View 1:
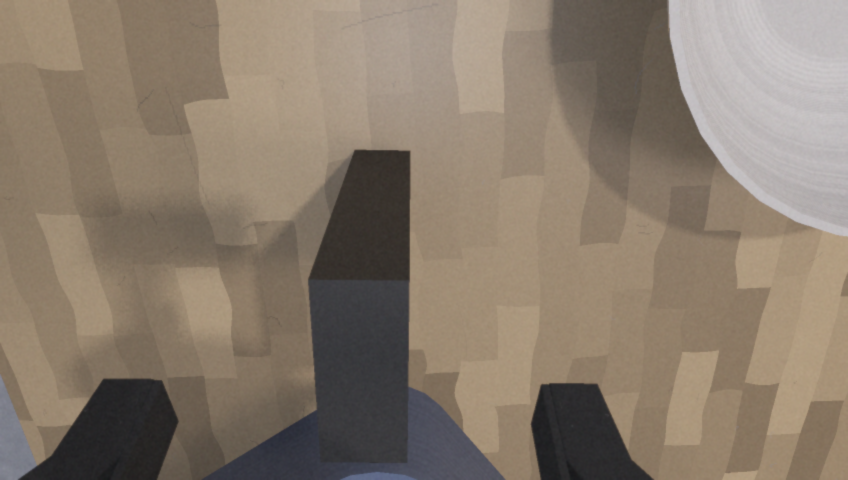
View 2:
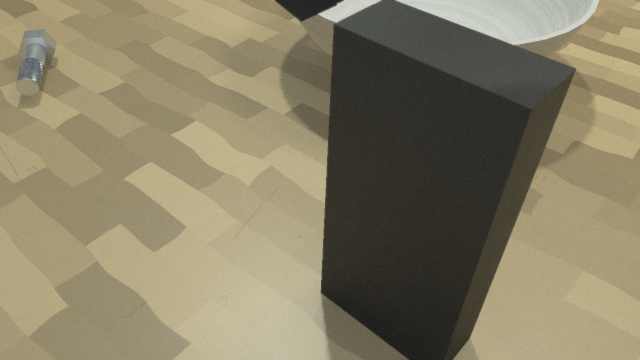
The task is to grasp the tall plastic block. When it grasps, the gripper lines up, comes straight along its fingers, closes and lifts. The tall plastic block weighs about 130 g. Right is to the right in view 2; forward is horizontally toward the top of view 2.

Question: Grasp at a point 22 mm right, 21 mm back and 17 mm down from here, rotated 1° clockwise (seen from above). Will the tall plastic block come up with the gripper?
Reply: No.
